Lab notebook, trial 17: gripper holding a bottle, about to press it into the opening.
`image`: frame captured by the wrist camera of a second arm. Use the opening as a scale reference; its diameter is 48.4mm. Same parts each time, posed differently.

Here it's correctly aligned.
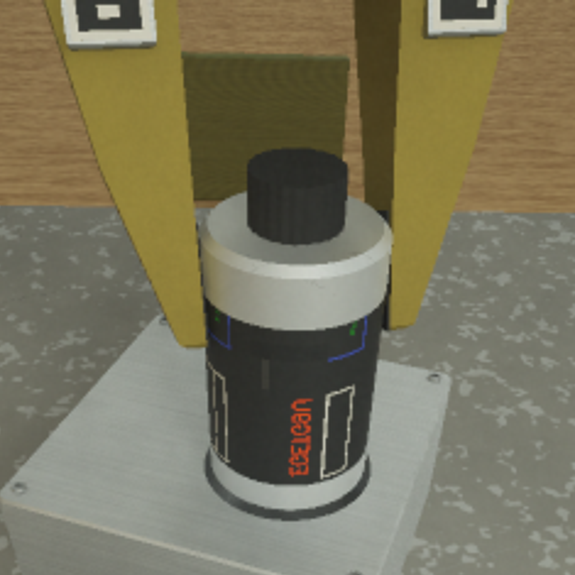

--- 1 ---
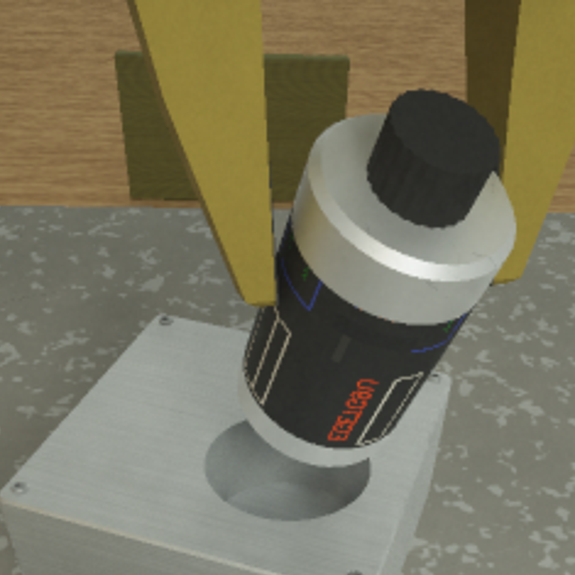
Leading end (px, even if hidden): x=314, y=400

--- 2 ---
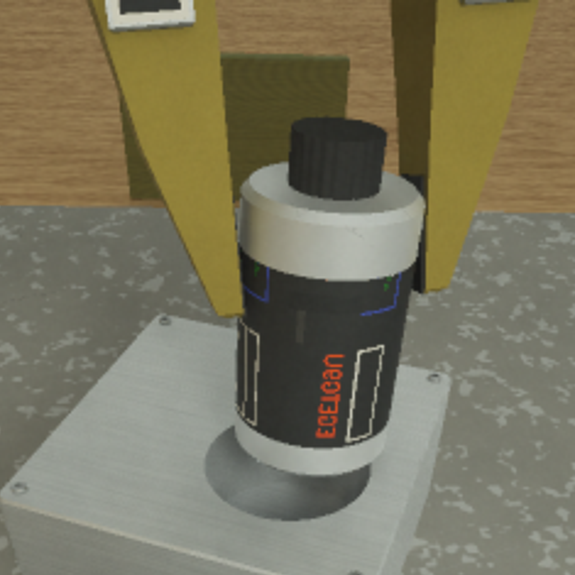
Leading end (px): x=309, y=437

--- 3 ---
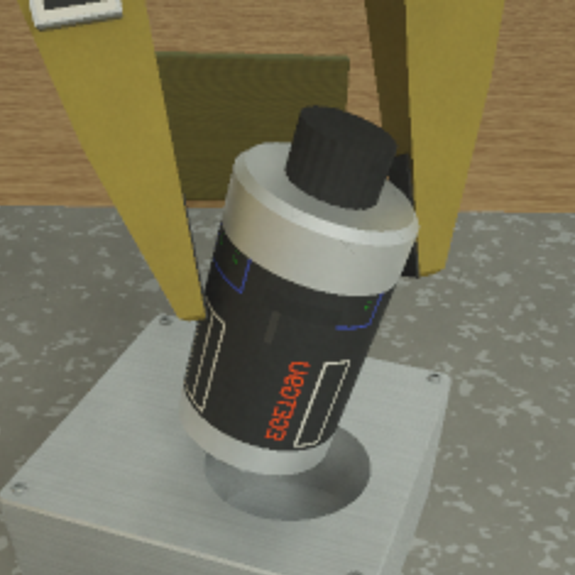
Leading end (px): x=253, y=427

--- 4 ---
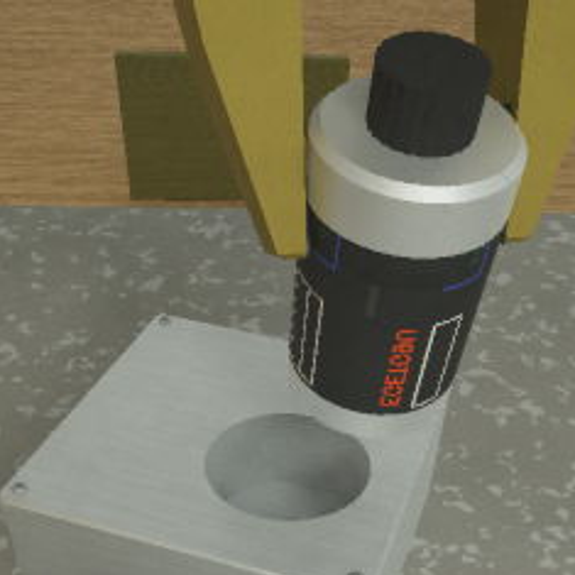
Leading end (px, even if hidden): x=367, y=381

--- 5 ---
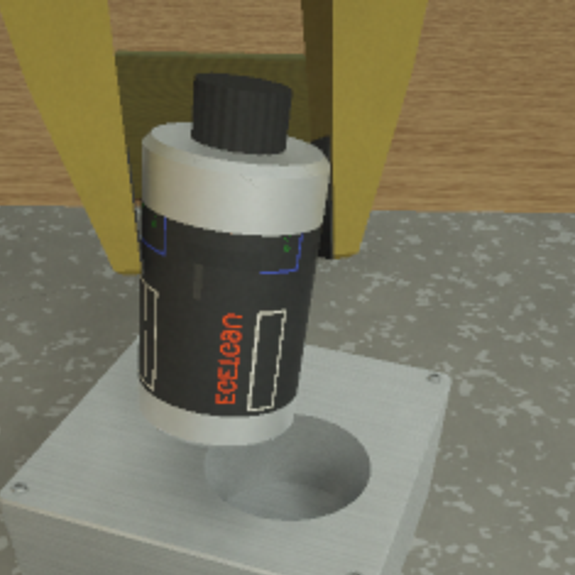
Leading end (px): x=216, y=412

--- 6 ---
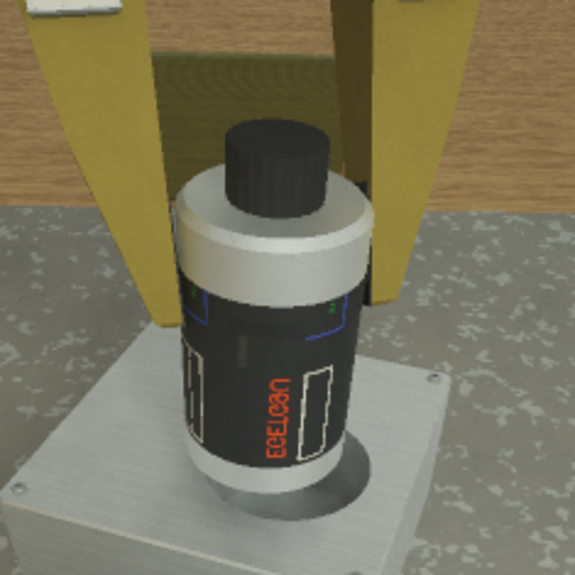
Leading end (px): x=264, y=446

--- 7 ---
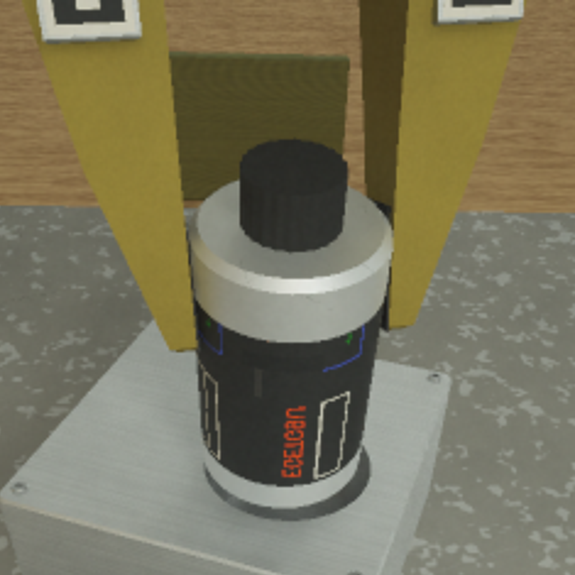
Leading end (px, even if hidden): x=281, y=453
